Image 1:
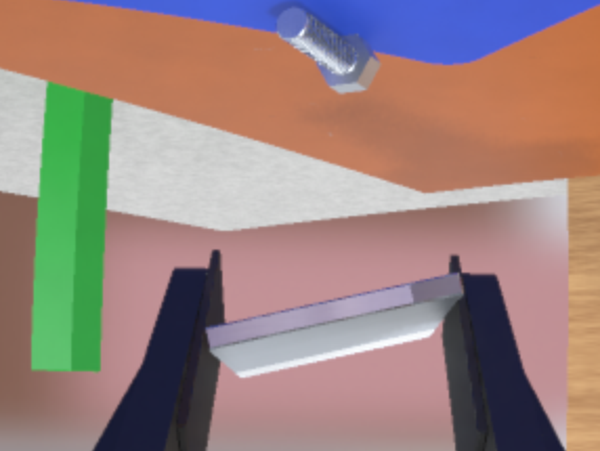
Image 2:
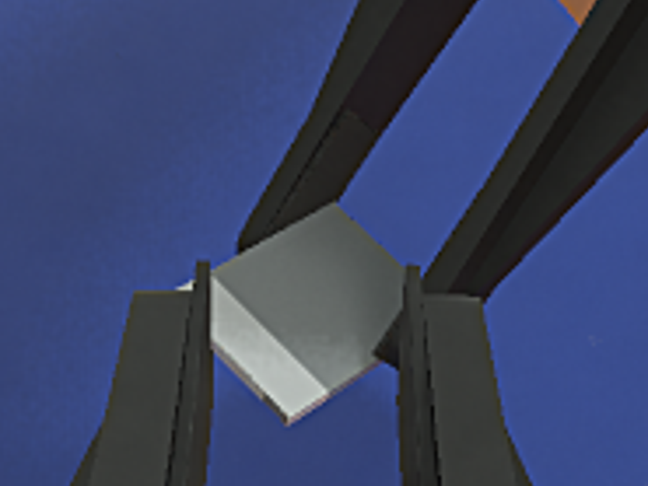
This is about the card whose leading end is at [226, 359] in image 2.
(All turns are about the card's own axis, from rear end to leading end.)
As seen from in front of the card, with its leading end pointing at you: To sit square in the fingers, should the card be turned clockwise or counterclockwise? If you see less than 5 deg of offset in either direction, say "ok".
Counterclockwise
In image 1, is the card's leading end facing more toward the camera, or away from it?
Away
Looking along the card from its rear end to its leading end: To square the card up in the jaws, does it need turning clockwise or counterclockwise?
Clockwise
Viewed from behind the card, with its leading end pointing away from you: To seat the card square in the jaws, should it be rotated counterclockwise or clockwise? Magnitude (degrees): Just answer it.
Clockwise, 14 deg
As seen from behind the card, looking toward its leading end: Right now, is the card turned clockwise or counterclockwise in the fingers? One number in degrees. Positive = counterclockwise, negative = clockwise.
14
